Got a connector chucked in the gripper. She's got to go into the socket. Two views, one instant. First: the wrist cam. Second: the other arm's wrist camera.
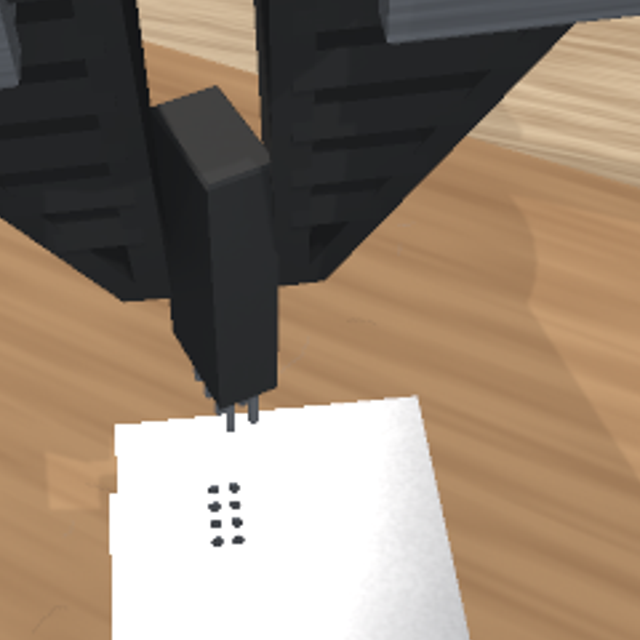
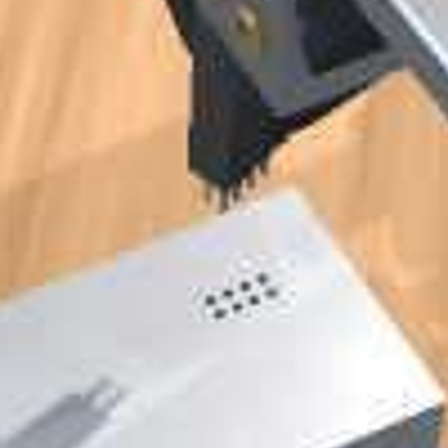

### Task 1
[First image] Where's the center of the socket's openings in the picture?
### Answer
[225, 514]
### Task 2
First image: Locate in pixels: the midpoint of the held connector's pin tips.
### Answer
[226, 398]
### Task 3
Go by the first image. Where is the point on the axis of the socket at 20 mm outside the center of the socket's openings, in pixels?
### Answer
[213, 414]
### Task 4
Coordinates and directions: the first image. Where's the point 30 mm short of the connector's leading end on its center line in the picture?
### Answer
[214, 164]
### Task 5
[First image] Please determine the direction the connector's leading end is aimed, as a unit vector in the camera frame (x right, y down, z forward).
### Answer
[0.06, 0.57, 0.82]
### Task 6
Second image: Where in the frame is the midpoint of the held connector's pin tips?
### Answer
[235, 186]
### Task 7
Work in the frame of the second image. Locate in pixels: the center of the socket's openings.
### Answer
[241, 296]
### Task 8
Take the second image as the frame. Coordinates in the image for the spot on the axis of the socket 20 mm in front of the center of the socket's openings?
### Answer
[246, 199]
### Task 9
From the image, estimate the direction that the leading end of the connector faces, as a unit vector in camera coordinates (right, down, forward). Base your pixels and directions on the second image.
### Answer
[0.03, 0.57, 0.82]
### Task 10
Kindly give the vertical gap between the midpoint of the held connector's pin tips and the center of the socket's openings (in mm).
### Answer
26 mm
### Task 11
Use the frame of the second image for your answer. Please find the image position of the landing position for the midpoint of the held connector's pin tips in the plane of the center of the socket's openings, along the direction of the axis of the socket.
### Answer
[229, 311]
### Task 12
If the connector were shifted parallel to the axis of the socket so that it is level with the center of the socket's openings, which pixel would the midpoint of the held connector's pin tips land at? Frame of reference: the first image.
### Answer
[239, 530]
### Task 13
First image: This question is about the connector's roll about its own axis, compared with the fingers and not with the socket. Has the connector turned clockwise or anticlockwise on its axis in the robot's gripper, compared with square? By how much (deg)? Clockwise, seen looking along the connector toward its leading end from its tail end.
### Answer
anticlockwise, 21 degrees
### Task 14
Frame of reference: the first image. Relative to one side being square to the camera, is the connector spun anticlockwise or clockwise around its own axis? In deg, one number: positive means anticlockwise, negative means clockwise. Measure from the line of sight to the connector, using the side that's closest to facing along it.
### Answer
23
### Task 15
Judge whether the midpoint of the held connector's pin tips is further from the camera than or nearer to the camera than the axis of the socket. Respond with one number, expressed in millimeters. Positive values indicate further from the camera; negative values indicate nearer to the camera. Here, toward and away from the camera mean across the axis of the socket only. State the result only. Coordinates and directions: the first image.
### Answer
-3
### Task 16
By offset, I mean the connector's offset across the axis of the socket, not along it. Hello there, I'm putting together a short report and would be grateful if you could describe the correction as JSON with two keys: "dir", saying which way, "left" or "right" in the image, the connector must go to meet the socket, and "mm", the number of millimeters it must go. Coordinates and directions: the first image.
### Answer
{"dir": "left", "mm": 1}
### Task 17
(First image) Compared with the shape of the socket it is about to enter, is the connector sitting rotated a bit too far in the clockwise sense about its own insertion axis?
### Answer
No
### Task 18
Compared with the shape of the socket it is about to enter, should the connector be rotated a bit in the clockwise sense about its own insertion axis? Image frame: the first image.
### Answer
Yes
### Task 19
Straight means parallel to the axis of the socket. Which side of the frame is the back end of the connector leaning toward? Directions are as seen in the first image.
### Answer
Right
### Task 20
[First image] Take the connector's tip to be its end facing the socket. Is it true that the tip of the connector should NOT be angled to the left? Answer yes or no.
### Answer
yes
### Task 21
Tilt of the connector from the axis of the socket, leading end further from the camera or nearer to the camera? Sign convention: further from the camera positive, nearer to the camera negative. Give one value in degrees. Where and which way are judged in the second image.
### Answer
2
